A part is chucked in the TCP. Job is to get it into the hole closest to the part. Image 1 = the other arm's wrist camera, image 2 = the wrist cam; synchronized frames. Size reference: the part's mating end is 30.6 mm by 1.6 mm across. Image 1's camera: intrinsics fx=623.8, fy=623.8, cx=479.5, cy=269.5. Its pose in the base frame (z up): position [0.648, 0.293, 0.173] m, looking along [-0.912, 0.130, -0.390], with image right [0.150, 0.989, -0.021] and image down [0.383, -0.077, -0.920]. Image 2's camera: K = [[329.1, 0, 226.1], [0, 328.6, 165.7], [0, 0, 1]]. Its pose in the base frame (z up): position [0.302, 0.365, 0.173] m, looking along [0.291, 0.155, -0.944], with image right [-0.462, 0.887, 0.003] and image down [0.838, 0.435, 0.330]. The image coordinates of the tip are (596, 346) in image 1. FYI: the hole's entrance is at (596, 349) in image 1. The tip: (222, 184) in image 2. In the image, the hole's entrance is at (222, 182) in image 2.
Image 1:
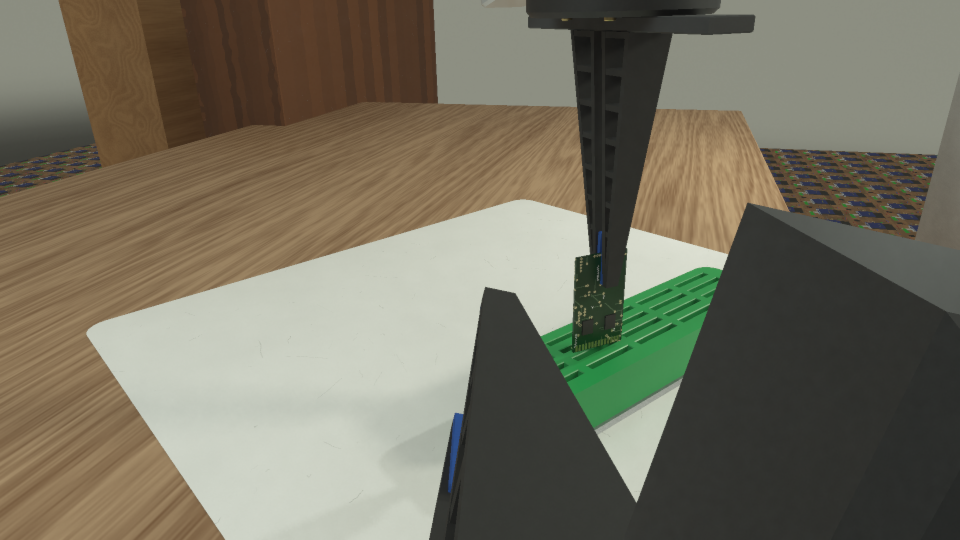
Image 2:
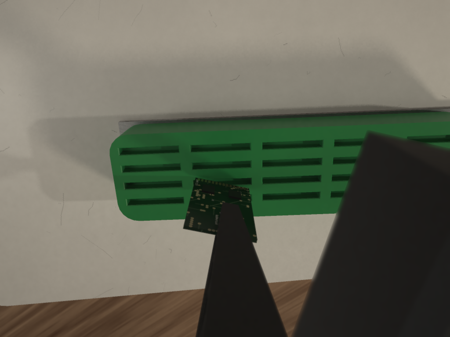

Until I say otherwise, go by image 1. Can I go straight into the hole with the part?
No. Twist the part 15 degrees counterclockwise, as seen from its tail end. Then push it straight in.
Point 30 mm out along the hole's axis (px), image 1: (599, 299)
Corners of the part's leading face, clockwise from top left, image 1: (571, 351), (619, 339), (621, 340), (573, 353)
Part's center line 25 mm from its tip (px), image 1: (598, 304)
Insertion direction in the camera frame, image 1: [0.02, 0.92, 0.39]
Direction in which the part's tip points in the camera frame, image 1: [0.03, 0.92, 0.39]
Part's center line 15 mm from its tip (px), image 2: (221, 194)
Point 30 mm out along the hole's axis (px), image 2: (221, 205)
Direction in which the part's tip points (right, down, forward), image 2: [0.00, -0.33, 0.95]
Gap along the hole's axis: 1.9 mm
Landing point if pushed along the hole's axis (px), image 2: (222, 182)
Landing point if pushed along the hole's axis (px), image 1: (596, 349)
